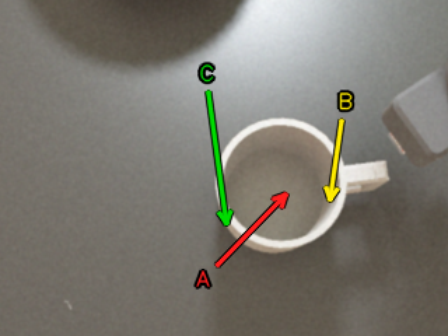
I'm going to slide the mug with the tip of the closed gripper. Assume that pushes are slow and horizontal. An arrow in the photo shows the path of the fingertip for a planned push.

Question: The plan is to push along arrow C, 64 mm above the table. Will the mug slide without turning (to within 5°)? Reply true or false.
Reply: false
